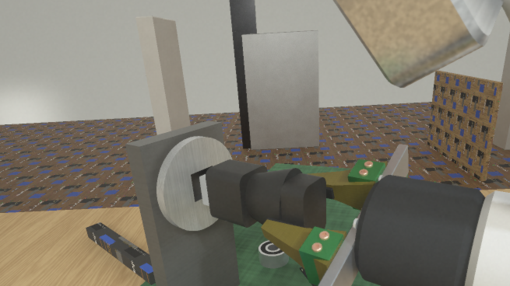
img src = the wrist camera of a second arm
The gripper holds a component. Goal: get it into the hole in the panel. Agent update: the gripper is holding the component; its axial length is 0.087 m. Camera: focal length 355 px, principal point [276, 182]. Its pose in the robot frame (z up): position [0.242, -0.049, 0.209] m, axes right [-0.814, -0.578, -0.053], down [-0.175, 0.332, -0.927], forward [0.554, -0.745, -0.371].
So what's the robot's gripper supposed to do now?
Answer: It's lined up and straight, so push it straight in.
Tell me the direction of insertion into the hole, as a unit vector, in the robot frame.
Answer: [1.00, 0.00, 0.00]
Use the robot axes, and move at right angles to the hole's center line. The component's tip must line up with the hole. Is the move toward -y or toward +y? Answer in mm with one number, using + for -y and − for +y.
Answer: 0
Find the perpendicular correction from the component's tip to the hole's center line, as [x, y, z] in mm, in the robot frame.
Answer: [0.0, 0.0, -0.1]
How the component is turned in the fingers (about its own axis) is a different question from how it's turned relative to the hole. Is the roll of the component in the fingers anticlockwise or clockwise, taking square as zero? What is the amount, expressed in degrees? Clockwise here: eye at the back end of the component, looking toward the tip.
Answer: clockwise, 20 deg
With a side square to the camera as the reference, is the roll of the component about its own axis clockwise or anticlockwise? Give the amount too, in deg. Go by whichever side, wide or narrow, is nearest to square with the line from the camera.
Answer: anticlockwise, 30 deg
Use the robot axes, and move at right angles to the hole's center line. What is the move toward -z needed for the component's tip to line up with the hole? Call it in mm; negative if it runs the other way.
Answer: 0
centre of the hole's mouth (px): [203, 183]
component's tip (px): [211, 185]
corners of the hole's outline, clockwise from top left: [190, 174], [212, 165], [215, 191], [194, 202]
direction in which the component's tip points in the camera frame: [-0.82, -0.17, 0.55]
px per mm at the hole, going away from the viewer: 1.0
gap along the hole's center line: 8 mm
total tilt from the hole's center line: 0 deg
